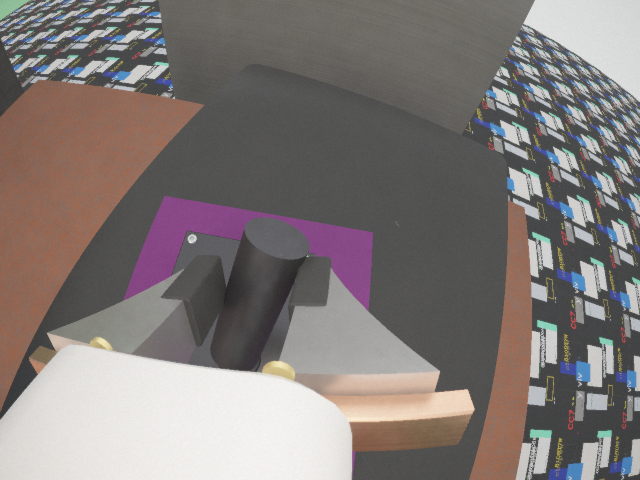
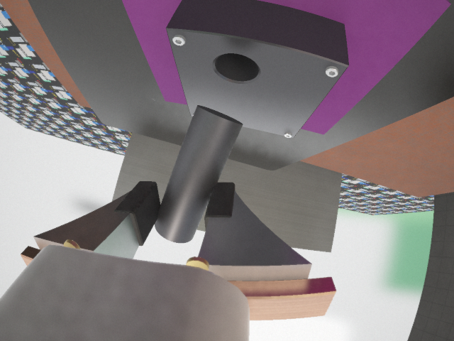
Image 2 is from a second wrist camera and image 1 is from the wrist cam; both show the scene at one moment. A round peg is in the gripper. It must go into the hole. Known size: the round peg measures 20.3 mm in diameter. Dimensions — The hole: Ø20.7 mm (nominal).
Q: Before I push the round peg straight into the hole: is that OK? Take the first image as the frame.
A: Not yet. Swing the round peg's tail end 15° left and 27° down in the image, pivoting on its tip. Shift the round peg 1 mm left and 1 mm up in the image. Then guide it straight in.
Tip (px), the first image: (234, 352)
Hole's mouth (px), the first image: (237, 357)
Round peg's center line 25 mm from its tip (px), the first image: (248, 313)
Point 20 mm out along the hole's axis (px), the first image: (232, 350)
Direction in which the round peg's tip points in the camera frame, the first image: [-0.38, 0.80, 0.47]
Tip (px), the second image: (220, 114)
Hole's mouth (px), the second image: (236, 69)
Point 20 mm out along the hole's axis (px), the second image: (226, 106)
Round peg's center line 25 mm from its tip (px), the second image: (198, 168)
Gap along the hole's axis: 25 mm
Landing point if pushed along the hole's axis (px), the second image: (232, 67)
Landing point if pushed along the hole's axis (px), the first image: (240, 360)
